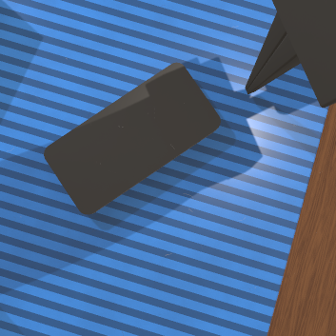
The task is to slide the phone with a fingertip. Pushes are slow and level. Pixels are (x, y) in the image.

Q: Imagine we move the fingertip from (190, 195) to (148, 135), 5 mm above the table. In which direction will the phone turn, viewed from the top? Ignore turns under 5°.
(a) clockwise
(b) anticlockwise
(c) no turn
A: b
